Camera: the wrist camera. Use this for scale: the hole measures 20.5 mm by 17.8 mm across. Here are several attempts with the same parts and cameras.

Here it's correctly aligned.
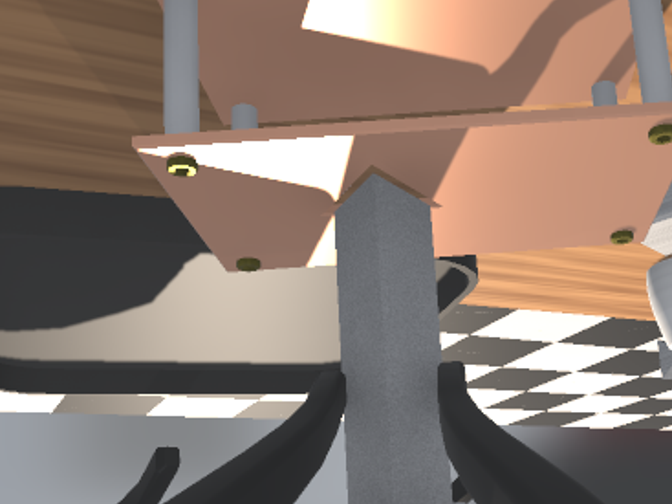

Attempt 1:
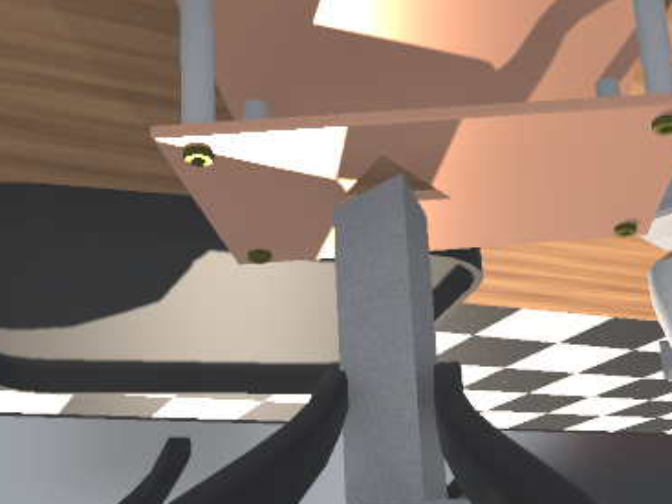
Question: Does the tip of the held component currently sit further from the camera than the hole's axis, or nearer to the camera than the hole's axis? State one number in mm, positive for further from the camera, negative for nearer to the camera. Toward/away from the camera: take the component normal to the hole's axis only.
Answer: -1.8
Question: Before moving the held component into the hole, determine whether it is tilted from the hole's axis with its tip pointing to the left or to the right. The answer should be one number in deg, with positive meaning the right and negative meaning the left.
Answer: 0
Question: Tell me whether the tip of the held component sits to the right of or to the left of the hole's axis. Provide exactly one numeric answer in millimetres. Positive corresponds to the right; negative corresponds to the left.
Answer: -0.4
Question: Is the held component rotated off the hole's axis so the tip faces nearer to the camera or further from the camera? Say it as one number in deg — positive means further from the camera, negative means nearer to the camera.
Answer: 2
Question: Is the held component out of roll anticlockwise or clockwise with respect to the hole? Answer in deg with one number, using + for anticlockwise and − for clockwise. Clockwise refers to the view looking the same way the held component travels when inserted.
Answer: -19

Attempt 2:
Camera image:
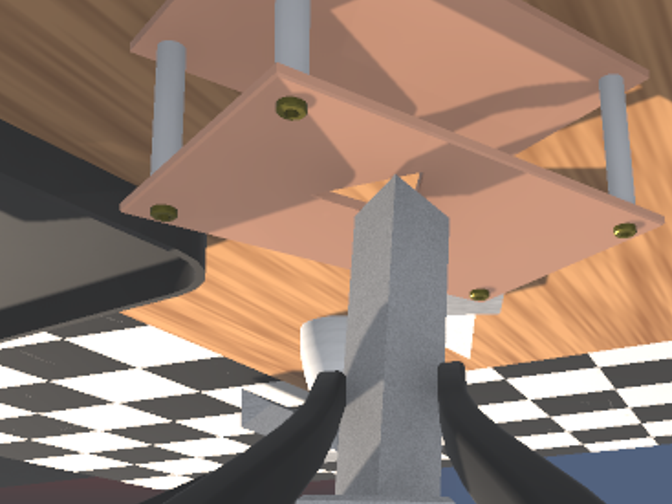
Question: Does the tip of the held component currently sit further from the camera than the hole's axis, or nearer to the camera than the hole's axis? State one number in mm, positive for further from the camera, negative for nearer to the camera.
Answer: -2.5
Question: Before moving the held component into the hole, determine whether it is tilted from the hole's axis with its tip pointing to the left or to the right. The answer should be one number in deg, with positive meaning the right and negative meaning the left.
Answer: 4
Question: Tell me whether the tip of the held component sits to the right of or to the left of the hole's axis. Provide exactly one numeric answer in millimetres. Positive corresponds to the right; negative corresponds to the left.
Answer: 3.2
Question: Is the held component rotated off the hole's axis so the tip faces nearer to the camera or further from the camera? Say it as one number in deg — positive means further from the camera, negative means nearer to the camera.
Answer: 4
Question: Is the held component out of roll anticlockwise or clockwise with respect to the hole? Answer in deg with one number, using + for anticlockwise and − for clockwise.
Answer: 41

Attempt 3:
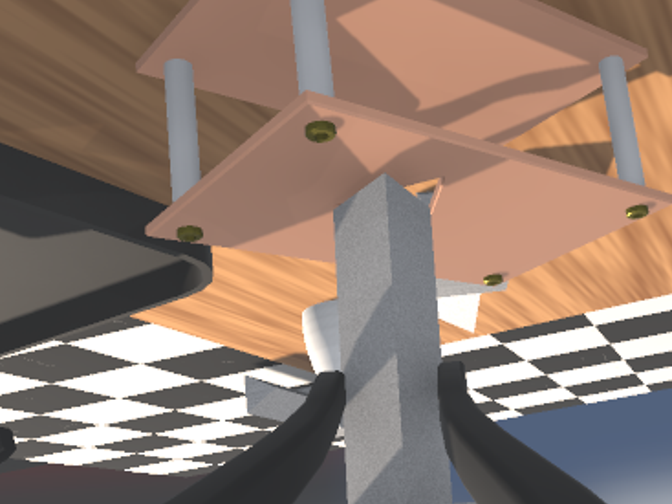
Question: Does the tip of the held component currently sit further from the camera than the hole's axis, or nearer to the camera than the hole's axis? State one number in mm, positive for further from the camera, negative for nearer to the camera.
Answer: -8.5
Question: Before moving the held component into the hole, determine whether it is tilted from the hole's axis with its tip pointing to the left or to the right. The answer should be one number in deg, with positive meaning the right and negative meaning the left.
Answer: 3
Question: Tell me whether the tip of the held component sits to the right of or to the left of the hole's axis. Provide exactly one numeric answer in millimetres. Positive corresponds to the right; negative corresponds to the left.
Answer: -3.2
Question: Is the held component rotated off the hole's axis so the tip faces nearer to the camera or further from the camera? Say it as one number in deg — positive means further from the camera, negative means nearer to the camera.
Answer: 1
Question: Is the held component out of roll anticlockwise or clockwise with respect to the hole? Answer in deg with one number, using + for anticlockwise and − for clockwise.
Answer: 34

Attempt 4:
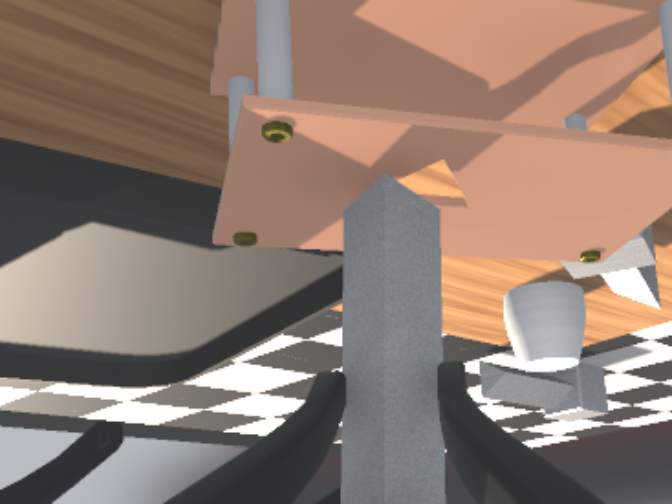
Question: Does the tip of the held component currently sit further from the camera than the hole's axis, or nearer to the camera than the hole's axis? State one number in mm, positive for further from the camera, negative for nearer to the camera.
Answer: -5.4
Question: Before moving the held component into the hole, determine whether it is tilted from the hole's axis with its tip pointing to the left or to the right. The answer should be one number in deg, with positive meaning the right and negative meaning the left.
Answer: 3
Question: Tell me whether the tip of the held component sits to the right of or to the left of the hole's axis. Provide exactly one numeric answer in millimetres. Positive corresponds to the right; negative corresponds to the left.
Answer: -5.9
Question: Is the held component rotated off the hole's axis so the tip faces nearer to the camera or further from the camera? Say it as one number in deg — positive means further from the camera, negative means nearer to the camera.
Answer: 1
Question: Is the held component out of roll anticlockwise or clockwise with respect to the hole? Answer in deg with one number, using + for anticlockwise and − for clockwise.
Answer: 19

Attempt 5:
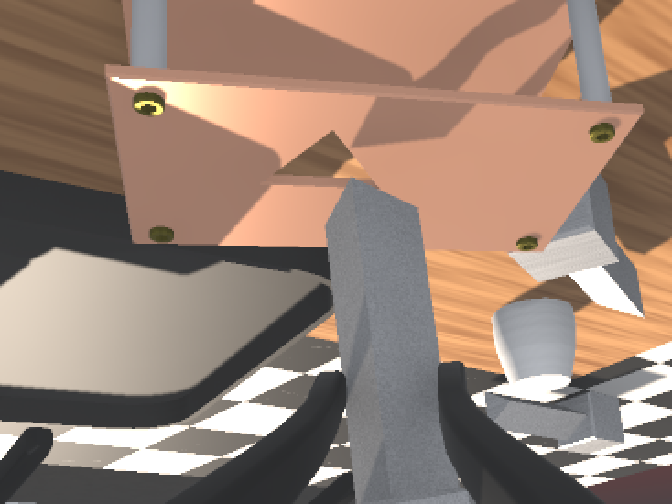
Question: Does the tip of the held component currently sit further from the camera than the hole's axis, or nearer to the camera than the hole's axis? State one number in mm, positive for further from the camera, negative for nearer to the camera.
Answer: -1.1
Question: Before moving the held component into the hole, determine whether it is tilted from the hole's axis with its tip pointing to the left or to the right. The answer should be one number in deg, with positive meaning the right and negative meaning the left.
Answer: -3
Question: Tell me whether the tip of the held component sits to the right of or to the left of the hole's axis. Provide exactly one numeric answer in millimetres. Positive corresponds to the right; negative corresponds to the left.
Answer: 6.4
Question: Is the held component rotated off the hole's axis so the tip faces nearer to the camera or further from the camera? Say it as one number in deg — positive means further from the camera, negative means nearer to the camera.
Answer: 0
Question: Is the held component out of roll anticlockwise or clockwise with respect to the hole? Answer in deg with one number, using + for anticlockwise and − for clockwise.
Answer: 22

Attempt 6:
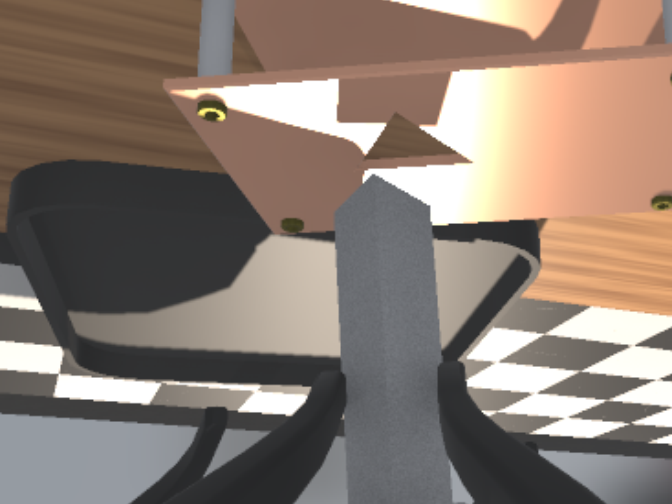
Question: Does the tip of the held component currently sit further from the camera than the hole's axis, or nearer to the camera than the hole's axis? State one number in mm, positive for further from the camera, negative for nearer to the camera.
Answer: 0.9
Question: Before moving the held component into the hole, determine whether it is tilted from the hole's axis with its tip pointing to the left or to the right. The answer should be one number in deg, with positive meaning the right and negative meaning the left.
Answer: -4
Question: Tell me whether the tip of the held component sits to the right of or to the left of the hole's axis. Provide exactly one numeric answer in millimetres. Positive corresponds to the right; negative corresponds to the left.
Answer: -4.9
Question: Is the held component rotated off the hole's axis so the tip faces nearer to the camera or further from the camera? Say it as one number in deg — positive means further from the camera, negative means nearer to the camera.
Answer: -2
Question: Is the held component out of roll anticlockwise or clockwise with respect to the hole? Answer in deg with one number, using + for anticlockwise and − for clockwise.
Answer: -6

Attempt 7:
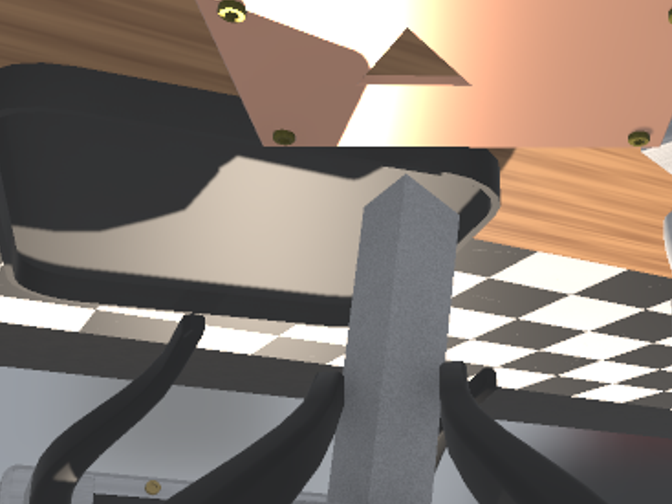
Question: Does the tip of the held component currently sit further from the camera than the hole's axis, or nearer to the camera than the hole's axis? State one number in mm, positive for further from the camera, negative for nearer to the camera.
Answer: -3.1
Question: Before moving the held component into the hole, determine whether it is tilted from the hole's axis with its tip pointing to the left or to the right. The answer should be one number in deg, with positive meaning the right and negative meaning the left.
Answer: 5
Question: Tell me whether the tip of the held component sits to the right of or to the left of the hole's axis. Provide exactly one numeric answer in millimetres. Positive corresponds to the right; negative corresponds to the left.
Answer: -0.1
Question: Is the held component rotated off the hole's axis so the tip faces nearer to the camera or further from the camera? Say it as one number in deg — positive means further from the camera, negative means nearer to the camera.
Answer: 1
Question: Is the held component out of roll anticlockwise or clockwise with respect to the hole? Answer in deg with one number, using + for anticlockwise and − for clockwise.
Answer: 0
